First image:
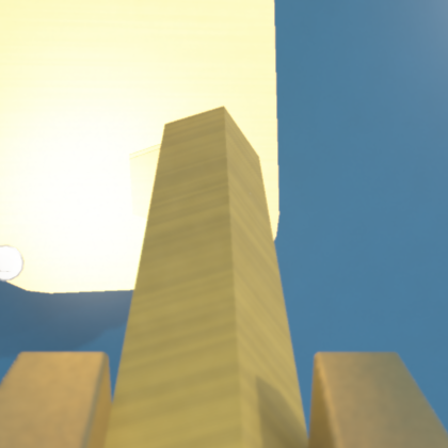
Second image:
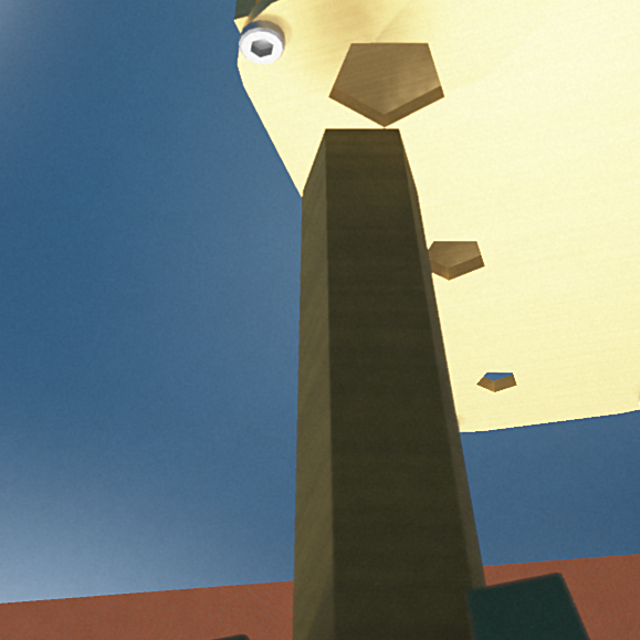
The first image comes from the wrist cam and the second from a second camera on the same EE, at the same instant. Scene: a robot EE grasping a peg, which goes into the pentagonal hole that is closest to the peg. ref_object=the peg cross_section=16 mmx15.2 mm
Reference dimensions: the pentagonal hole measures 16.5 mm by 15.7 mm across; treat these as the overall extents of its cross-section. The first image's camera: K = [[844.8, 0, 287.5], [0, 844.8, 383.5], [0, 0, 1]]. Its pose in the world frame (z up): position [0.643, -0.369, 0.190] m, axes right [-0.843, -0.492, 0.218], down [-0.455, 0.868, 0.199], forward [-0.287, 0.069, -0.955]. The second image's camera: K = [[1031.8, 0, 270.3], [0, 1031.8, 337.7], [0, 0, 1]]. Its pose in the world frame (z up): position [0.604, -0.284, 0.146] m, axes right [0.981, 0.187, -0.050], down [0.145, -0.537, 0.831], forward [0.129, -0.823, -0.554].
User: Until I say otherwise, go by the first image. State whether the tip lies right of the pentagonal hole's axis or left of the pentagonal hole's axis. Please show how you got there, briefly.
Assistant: Tip at [207, 155], pentagonal hole at [171, 184]
Gap along the axis ≈ 12.1 mm
Pushed straight in, it lands at [198, 159]
Its miss has a component of 28.3 px right
Scale that way ≈ 5.7 px/mm
Offset = 28.3 / 5.7 = 5.0 mm
Answer: Right

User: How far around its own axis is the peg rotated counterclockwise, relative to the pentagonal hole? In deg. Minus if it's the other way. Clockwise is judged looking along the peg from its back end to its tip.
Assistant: -1

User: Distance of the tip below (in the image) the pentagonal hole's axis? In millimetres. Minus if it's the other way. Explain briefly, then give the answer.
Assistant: Tip at [207, 155], pentagonal hole at [171, 184]
Gap along the axis ≈ 12.1 mm
Pushed straight in, it lands at [198, 159]
Its miss has a component of 24.6 px up in the image
Scale that way ≈ 5.86 px/mm
Offset = 24.6 / 5.86 = 4.2 mm
Answer: -4.2

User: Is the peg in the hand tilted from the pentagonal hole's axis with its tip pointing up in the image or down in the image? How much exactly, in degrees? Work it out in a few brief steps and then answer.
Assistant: Tip at [207, 155]
50 mm back along its center line: [206, 282]
If it were straight, that would be at [267, 127]
The difference has a component of 154.9 px down in the image
At about 9.39 px/mm, that's 154.9 / 9.39 = 16.5 mm
Its back end leans asin(16.5 / 50) = 19° that way, so its tip points up in the image
Answer: 19° up

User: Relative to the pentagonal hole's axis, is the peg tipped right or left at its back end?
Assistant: Left
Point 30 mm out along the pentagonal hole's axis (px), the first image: [189, 178]
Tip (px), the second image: [360, 174]
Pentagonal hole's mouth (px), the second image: [387, 82]
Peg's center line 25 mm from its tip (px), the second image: [368, 271]
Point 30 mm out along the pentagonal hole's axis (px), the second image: [390, 252]
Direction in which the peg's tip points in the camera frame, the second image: [0.04, -0.58, 0.81]
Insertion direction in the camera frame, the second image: [0.05, -0.83, 0.55]
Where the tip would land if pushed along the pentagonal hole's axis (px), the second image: [360, 111]

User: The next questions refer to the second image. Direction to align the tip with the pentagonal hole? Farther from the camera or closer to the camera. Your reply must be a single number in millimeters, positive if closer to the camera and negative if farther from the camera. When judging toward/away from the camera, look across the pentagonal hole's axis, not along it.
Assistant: 5.3

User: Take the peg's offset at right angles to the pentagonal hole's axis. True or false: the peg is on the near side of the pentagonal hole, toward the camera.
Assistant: False

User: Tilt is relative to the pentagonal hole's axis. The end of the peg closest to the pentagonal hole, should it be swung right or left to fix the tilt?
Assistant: It should be swung right.

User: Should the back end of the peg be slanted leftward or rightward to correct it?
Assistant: It should be slanted leftward.
